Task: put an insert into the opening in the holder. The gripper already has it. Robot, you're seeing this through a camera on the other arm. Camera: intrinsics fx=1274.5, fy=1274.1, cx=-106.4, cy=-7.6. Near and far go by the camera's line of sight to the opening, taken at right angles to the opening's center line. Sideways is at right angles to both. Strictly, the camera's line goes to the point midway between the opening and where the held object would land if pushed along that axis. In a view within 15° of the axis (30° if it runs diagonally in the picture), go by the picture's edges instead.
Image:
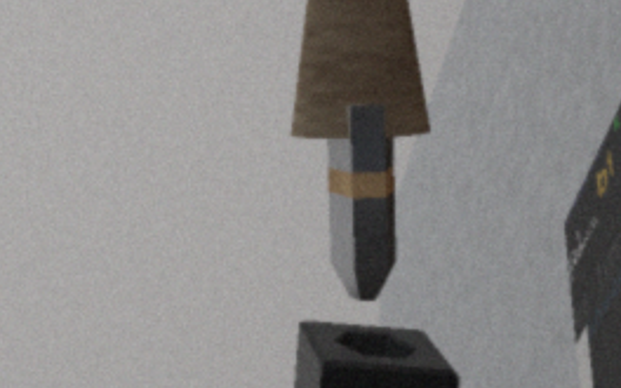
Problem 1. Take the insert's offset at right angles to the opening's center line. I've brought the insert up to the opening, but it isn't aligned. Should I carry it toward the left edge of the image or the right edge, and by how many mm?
The right edge, 1.3 mm

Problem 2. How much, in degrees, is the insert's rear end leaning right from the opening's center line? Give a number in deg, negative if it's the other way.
-5

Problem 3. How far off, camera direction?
3.3 mm too far from the camera.

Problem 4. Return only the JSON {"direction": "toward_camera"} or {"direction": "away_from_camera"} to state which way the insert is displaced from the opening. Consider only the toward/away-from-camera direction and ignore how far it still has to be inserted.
{"direction": "away_from_camera"}

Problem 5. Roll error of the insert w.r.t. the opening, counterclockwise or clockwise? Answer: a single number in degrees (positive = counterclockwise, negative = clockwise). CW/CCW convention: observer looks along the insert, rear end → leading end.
2
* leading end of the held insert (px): (364, 296)
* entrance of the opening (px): (375, 344)
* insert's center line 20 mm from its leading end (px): (358, 79)
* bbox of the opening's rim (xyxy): [338, 331, 413, 357]
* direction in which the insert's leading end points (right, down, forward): [0.06, 0.99, 0.09]
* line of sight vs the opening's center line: 71°
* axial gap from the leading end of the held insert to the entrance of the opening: 3.1 mm
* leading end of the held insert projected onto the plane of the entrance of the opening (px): (361, 329)
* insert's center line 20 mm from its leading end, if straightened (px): (381, 79)
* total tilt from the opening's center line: 6°
